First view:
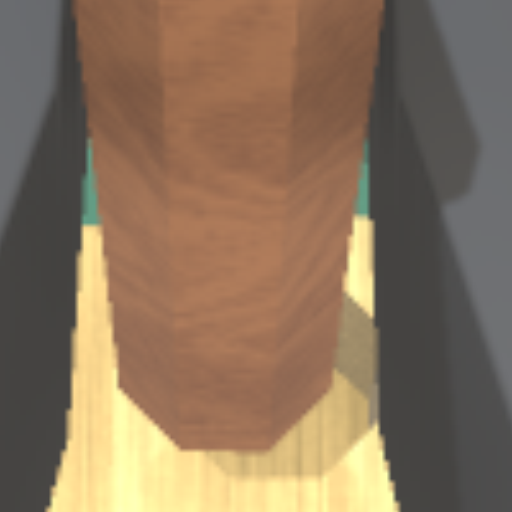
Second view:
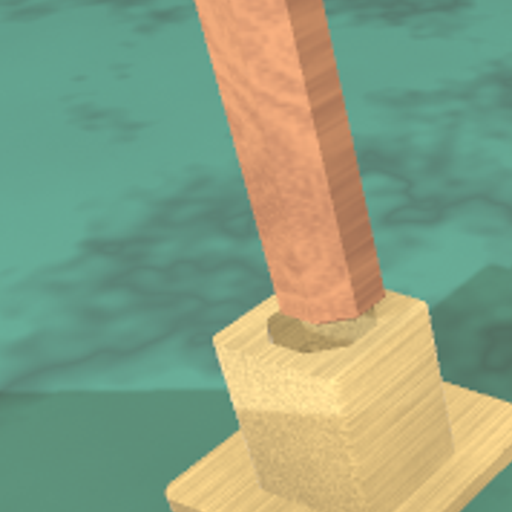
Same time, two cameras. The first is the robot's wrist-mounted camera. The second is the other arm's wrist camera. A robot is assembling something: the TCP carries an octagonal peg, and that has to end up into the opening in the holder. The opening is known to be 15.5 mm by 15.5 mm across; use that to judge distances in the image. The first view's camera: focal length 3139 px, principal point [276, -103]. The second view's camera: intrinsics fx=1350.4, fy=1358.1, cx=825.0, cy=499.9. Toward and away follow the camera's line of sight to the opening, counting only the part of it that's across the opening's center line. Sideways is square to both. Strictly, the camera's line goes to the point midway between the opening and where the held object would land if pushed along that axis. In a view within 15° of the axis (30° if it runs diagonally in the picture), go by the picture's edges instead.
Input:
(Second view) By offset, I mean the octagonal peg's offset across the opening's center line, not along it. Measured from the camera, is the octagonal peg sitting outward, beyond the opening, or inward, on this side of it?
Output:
Inward

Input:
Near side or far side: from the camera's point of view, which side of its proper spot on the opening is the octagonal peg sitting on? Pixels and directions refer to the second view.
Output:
Near side

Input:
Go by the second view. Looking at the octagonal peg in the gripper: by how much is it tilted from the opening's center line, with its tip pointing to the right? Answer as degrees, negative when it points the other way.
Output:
0
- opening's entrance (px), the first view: [274, 371]
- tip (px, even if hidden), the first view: [225, 350]
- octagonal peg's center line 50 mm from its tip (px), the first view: [227, 116]
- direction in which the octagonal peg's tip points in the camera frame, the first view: [-0.02, 0.39, 0.92]
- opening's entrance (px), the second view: [322, 321]
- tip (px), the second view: [333, 298]
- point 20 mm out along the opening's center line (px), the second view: [291, 201]
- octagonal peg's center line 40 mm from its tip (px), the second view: [267, 29]
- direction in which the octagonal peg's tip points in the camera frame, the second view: [-0.03, 0.75, 0.66]
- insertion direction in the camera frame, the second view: [-0.03, 0.75, 0.66]
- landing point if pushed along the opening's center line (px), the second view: [340, 328]
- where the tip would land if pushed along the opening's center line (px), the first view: [225, 369]
